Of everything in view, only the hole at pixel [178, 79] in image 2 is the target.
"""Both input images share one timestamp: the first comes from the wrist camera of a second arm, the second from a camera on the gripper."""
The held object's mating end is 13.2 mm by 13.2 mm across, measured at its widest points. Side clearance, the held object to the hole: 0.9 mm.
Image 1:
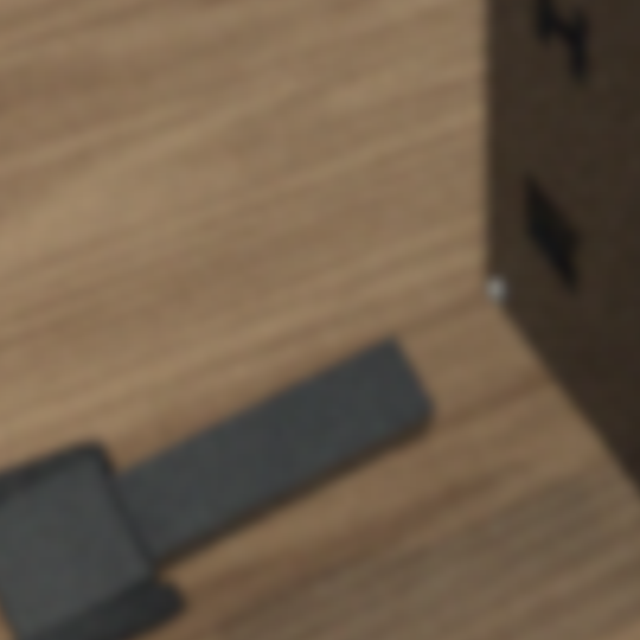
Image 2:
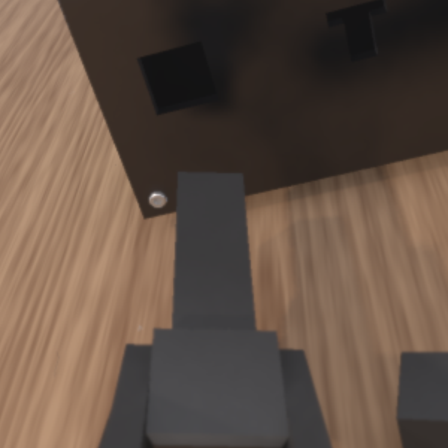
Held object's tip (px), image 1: (412, 384)
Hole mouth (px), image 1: (551, 234)
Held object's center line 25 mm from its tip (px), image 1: (262, 461)
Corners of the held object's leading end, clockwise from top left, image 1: (394, 332), (439, 408), (430, 434), (387, 361)
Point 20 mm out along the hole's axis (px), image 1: (433, 288)
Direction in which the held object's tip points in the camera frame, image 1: [0.84, -0.44, 0.33]
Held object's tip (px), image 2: (209, 198)
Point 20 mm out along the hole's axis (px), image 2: (174, 120)
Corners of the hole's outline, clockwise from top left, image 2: (136, 58), (201, 41), (218, 100), (156, 115)
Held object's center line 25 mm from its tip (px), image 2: (210, 279)
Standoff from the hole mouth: 25.6 mm
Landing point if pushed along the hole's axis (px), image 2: (209, 138)
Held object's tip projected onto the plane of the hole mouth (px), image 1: (557, 313)
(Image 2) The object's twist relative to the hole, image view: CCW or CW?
CW
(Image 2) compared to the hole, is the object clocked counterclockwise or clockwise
clockwise
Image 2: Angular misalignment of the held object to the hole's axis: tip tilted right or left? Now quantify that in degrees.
Left, 1°
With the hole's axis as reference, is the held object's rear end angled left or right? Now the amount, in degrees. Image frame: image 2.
Right, 1°
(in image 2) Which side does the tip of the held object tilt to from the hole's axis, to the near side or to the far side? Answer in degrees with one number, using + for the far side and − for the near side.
-2
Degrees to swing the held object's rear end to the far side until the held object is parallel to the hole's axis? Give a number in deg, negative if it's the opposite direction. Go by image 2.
-2
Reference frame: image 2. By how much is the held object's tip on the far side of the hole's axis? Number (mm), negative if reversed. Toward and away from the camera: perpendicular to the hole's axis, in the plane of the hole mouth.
14.9
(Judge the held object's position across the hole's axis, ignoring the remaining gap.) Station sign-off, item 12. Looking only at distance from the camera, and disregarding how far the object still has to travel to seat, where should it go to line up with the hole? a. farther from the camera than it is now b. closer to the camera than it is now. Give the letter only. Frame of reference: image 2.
b
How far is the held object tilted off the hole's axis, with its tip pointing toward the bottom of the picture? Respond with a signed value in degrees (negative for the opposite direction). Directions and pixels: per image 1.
-1
